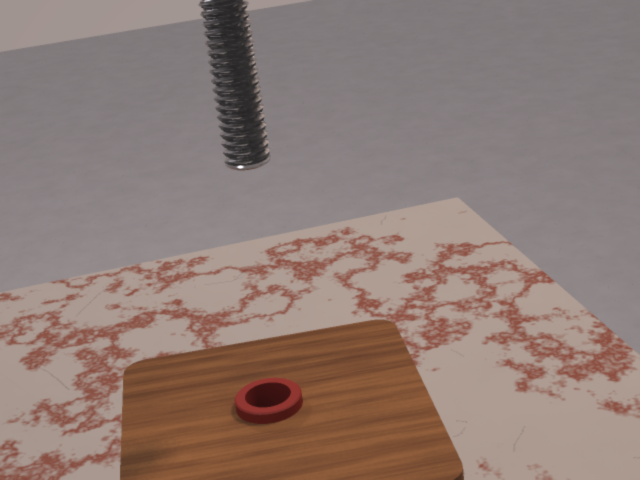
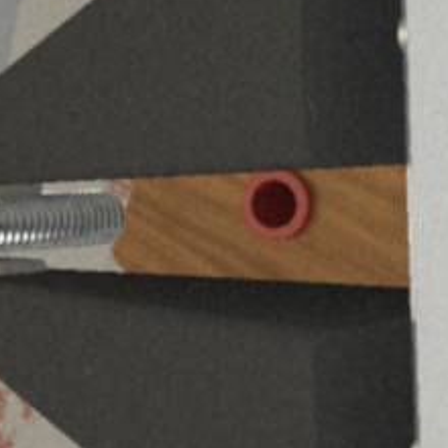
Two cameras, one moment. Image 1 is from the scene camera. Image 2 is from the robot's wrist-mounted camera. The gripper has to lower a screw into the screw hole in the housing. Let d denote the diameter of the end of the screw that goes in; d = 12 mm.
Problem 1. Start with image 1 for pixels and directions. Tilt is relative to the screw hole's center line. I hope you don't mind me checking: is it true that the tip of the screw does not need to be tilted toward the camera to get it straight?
No
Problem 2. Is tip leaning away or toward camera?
away
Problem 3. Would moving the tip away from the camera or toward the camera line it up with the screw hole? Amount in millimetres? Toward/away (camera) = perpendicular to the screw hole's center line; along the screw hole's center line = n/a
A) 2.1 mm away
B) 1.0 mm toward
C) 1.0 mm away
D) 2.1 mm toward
D
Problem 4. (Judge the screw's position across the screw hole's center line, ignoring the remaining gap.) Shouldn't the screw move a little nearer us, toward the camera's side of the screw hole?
Yes
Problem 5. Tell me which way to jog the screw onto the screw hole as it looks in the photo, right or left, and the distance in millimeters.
Left, 4.0 millimeters
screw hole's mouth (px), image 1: (267, 394)
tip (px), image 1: (248, 162)
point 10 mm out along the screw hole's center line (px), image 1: (263, 363)
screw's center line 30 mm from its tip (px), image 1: (230, 45)
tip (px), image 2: (104, 217)
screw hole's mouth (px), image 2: (273, 204)
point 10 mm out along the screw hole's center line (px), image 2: (254, 206)
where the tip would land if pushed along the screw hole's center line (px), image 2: (257, 204)
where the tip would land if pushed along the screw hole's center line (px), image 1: (281, 388)
